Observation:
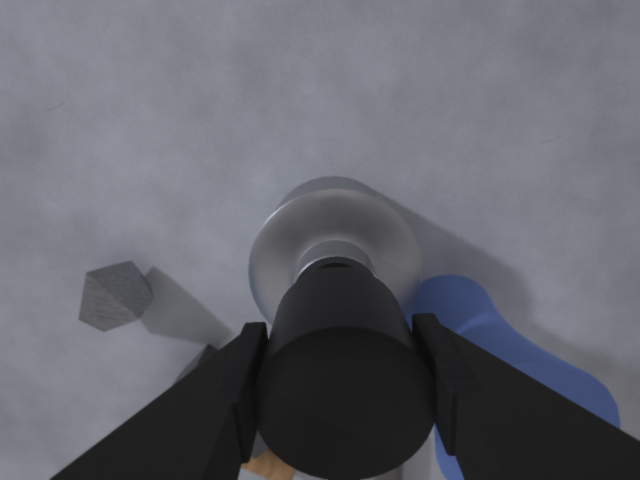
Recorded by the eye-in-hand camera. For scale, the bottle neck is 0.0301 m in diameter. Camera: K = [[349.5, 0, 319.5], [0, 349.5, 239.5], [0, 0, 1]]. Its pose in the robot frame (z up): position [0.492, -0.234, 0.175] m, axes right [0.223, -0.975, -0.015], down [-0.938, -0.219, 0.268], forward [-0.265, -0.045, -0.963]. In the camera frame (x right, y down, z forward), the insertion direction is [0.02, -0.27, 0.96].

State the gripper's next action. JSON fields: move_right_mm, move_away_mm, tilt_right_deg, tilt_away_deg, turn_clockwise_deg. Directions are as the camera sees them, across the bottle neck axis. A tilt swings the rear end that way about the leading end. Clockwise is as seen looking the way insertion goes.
{"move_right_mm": 0.0, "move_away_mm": 0.0, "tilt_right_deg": 0, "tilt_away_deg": 0, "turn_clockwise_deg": 0}
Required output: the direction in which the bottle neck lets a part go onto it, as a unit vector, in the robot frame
[0.00, 0.00, -1.00]
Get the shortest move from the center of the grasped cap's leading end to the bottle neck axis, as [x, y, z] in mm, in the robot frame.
[0.0, 0.0, 0.0]
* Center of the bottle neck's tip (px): (336, 298)
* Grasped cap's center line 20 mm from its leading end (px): (341, 372)
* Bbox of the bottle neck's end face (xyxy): [292, 256, 380, 337]
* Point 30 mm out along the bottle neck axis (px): (340, 350)
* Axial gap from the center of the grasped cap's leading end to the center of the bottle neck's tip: 19 mm
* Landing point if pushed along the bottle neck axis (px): (336, 298)
